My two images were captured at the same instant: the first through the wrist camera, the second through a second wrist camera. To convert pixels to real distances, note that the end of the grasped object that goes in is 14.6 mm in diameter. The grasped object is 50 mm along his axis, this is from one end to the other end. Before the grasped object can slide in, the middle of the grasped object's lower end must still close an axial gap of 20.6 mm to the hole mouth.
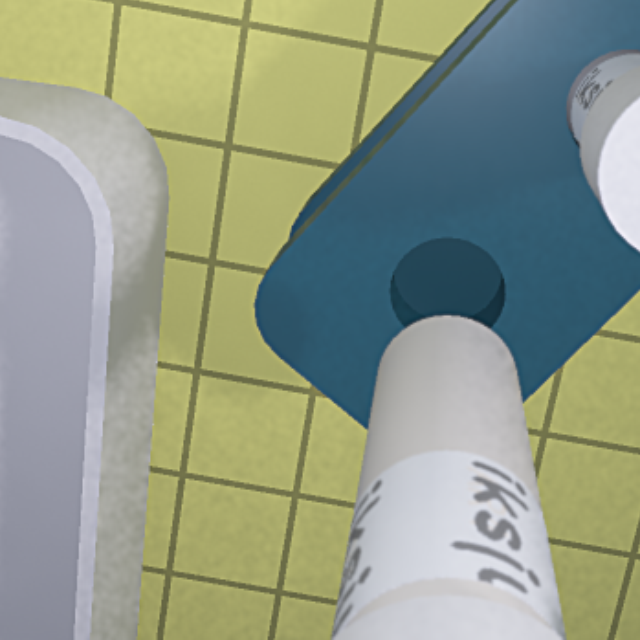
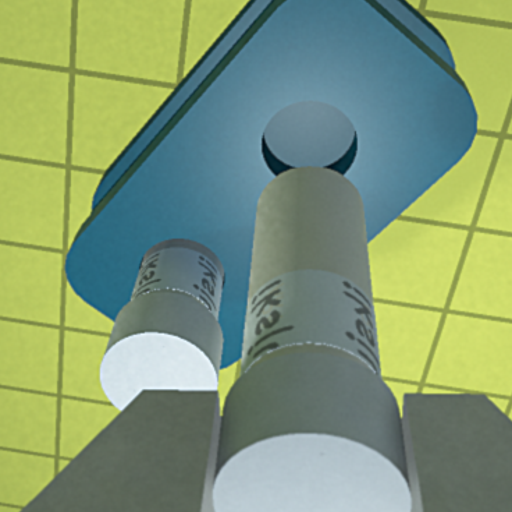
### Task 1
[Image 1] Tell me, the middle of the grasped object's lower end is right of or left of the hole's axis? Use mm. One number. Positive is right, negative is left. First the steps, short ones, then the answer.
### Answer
Tip at (447, 377), hole at (447, 292)
Gap along the axis ≈ 20.6 mm
Pushed straight in, it lands at (447, 292)
Its miss has a component of 0.0 px right
Scale that way ≈ 7.62 px/mm
Offset = 0.0 / 7.62 = 0.0 mm
Final answer: 0.0

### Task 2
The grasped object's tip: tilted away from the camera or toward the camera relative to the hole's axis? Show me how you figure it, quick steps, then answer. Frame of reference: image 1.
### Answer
Tip at (447, 377)
30 mm back along its center line: (448, 601)
If it were straight, that would be at (446, 618)
The difference has a component of 16.7 px toward the camera
At about 12.79 px/mm, that's 16.7 / 12.79 = 1.3 mm
Its back end leans asin(1.3 / 30) = 2° that way, so its tip points away from the camera
Final answer: Away

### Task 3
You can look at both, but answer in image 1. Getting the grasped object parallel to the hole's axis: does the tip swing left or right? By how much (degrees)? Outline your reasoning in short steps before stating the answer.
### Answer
Tip at (447, 377)
30 mm back along its center line: (448, 601)
If it were straight, that would be at (446, 618)
The difference has a component of 1.9 px right
At about 14.82 px/mm, that's 1.9 / 14.82 = 0.1 mm
Its back end leans asin(0.1 / 30) = 0° that way
Final answer: 0°
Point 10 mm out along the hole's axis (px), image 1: (447, 329)
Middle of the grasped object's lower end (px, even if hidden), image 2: (309, 209)
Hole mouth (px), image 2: (309, 145)
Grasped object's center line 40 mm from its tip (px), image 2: (310, 422)
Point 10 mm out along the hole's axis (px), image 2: (309, 174)
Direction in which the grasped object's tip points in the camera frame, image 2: [0.10, -0.54, 0.84]
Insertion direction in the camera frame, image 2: [0.10, -0.50, 0.86]
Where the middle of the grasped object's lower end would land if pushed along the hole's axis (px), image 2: (309, 146)
